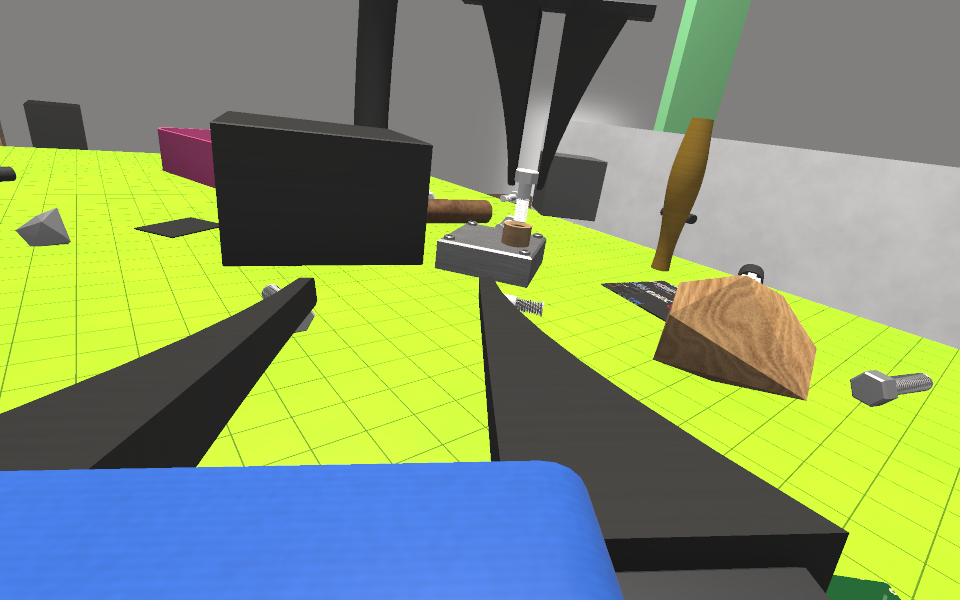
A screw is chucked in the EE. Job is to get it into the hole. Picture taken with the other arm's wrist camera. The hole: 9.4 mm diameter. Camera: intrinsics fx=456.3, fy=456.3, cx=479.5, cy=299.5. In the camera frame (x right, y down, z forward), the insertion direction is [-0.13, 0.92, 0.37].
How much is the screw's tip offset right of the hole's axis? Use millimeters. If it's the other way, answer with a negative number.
0.5
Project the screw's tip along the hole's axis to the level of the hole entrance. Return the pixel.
[519, 224]
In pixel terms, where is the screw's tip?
[519, 221]
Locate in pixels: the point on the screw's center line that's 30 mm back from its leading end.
[527, 170]
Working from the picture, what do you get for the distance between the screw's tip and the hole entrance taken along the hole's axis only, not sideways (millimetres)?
2.0 mm
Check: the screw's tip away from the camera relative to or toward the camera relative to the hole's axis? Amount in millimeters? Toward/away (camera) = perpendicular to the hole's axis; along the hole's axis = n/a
Hard to tell from this view: somewhere between 7.0 mm toward and 5.0 mm away. A closer look or another angle would help.
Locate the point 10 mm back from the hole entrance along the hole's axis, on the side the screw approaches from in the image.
[520, 208]
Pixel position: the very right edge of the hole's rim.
[525, 225]
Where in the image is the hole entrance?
[518, 224]
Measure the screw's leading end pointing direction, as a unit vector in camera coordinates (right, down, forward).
[-0.13, 0.92, 0.37]
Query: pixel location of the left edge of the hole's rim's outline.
[510, 223]
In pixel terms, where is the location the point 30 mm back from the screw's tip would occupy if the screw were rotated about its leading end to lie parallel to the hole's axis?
[527, 170]
